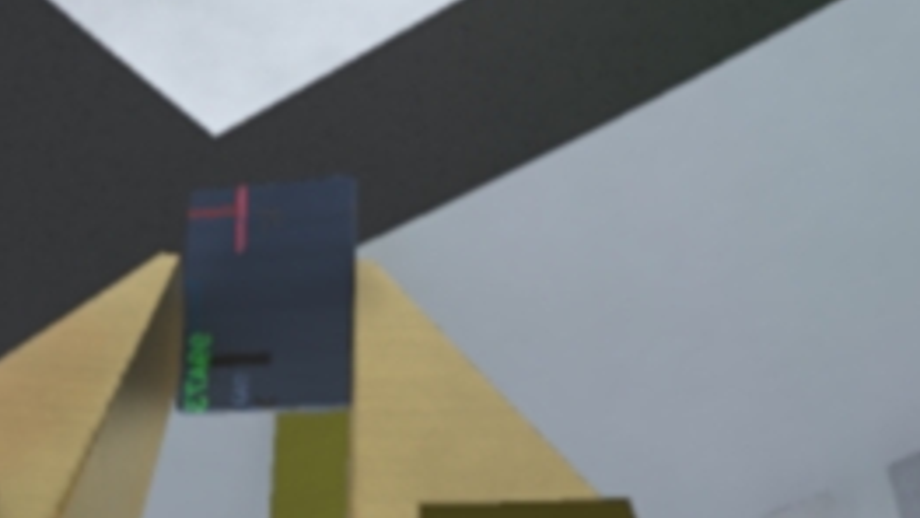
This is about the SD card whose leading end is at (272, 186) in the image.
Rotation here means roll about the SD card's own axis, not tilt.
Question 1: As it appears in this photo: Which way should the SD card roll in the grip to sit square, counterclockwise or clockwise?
Clockwise

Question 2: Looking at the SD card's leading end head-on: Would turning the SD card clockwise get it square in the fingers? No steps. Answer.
No

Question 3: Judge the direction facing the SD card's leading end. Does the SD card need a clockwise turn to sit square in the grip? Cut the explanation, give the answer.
No
